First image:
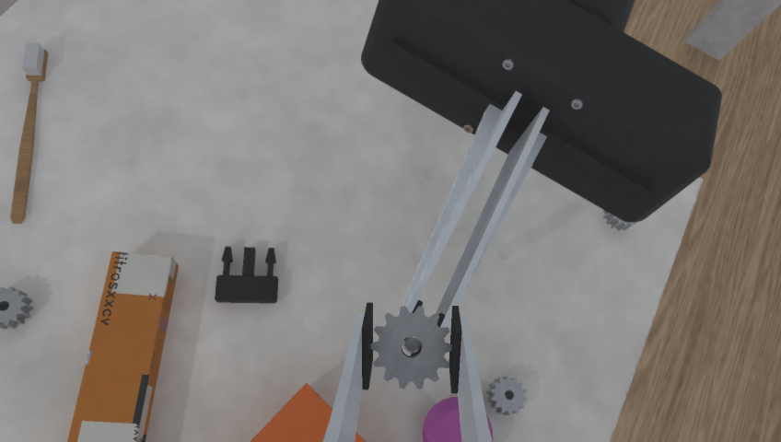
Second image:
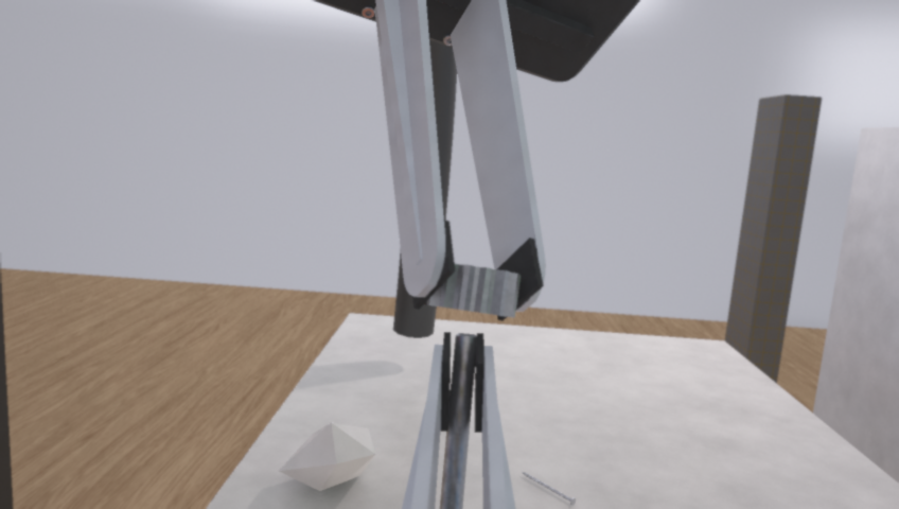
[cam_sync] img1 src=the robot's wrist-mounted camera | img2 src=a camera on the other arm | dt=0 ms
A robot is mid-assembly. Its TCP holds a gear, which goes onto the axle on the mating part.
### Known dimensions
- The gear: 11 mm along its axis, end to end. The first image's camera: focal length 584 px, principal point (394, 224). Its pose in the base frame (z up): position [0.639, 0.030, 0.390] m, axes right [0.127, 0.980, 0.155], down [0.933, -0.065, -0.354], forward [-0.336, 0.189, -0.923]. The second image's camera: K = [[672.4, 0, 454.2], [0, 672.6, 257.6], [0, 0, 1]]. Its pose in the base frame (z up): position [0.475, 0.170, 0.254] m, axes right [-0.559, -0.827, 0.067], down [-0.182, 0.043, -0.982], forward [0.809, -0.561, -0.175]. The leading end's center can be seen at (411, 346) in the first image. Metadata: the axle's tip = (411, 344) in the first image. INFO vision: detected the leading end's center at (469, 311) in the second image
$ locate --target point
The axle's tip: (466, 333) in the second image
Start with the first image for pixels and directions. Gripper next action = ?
Swing the gear's back end 5° down in the image, pivoting on its leading end. Then guide it straight on.

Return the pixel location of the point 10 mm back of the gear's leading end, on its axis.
(411, 346)

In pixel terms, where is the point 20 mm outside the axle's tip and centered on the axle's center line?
(412, 351)

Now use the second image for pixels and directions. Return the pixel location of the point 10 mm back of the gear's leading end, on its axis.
(474, 273)

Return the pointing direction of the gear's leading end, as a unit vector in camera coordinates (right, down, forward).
[-0.14, 0.99, -0.07]

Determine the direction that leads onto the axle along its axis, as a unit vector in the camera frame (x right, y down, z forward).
[-0.09, 0.99, -0.14]

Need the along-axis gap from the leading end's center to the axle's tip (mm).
6.0 mm

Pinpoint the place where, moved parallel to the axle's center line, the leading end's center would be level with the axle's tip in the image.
(467, 333)

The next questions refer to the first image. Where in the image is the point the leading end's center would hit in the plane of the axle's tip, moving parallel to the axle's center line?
(411, 344)

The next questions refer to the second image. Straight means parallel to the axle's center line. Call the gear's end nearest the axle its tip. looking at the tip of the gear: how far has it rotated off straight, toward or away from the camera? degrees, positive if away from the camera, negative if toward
+4°
